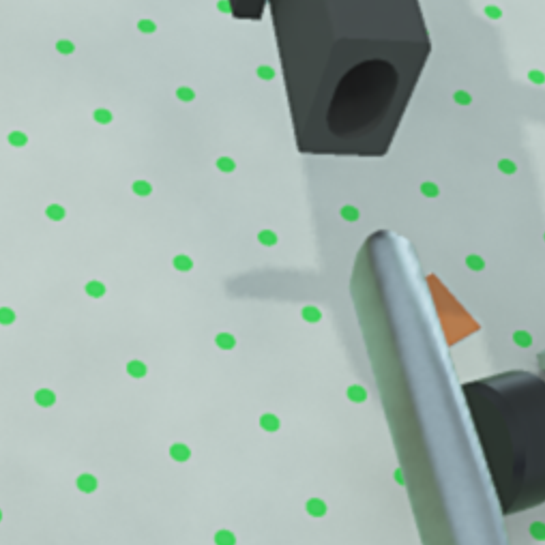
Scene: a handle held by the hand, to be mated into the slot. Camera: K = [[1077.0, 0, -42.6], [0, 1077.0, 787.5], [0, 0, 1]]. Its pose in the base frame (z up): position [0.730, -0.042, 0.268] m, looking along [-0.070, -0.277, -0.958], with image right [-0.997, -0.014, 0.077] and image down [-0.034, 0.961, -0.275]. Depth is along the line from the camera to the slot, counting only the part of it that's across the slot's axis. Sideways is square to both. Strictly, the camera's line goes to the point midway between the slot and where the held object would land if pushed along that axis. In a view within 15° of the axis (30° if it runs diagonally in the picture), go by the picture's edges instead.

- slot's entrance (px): (361, 100)
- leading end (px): (375, 248)
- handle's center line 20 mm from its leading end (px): (411, 366)
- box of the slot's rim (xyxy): [326, 59, 397, 138]
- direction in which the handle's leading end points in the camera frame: [-0.05, -0.91, 0.42]
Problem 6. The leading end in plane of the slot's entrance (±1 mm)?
no
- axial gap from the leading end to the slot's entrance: 21.8 mm
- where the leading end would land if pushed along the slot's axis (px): (349, 134)
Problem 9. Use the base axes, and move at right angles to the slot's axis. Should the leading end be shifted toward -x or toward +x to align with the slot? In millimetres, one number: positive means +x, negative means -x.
0.2
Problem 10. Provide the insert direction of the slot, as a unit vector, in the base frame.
[0.00, -0.99, -0.15]
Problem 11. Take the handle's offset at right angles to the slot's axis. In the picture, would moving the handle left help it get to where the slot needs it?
No
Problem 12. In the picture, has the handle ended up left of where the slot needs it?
Yes
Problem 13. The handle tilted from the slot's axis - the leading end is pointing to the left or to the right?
left
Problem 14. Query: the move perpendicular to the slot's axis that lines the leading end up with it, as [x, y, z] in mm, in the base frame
[0.2, -0.7, 4.5]
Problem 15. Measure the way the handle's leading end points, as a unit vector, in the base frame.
[0.05, -0.99, -0.16]
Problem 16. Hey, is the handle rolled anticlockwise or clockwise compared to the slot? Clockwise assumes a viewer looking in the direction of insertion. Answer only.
clockwise
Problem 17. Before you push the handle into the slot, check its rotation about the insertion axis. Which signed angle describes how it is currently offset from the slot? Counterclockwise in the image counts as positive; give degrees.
-11°
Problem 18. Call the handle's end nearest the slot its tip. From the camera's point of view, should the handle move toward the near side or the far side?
Toward the near side.
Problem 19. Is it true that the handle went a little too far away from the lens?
Yes
